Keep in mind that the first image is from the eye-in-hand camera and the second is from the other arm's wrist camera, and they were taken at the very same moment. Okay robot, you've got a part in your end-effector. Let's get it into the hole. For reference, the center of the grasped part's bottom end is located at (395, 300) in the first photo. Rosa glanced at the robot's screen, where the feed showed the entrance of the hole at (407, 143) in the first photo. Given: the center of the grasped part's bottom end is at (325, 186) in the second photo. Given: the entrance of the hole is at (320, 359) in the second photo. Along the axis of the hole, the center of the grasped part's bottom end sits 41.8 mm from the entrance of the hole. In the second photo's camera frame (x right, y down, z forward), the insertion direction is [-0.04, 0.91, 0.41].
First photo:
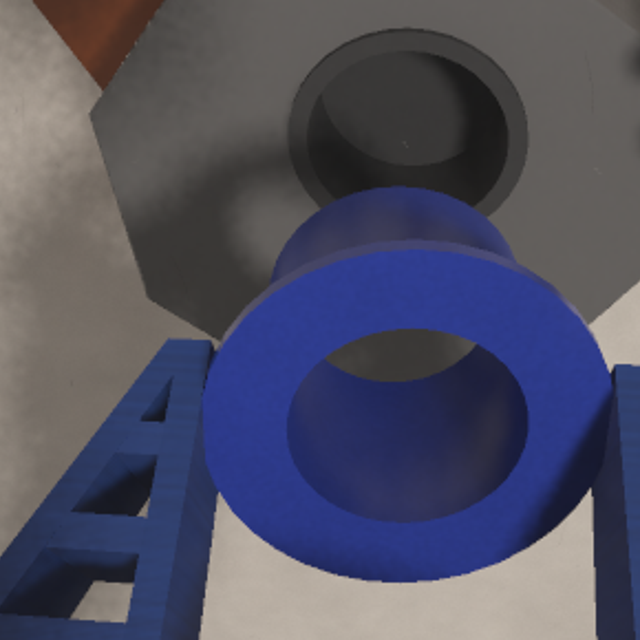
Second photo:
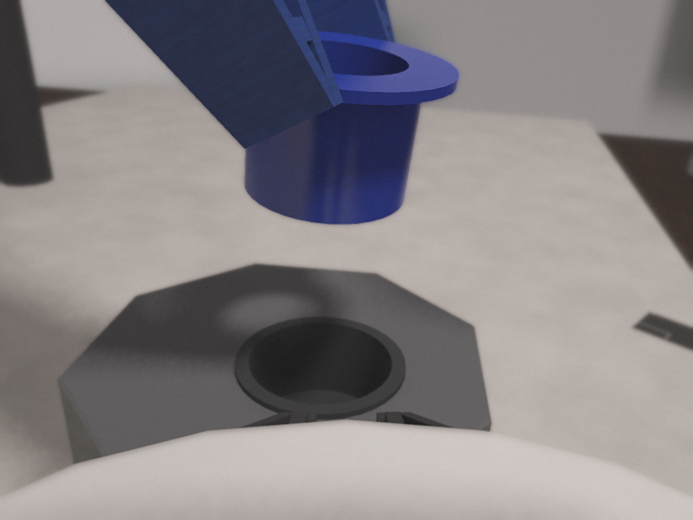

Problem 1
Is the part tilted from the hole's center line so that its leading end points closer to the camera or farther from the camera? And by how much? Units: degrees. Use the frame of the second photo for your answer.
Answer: 7 degrees farther
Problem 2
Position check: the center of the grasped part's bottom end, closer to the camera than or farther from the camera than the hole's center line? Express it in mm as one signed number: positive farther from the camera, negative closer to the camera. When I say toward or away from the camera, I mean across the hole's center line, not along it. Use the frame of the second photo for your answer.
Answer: 0.0
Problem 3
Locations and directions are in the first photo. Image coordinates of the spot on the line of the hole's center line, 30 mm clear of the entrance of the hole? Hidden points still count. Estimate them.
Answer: (399, 248)
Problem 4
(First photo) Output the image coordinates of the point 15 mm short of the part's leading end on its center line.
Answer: (402, 369)
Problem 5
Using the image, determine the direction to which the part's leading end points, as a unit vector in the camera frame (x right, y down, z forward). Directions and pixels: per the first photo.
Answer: [-0.03, -0.42, 0.91]
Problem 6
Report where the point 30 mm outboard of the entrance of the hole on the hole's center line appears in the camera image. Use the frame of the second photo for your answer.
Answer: (323, 240)
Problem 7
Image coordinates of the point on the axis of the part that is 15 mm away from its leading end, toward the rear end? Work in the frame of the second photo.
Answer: (332, 114)
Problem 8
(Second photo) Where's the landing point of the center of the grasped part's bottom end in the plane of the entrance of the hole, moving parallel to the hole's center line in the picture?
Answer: (320, 359)
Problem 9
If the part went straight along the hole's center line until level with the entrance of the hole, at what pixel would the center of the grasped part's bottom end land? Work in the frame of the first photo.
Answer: (406, 143)
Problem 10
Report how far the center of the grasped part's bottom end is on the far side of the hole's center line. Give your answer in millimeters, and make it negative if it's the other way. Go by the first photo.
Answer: 0.0
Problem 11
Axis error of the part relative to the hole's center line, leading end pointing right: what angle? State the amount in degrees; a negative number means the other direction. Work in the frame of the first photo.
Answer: -5
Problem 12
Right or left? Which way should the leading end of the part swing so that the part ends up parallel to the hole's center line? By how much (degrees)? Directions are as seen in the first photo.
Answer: 5 degrees right
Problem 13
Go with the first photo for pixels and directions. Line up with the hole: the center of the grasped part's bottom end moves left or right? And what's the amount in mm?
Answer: 0.0 mm
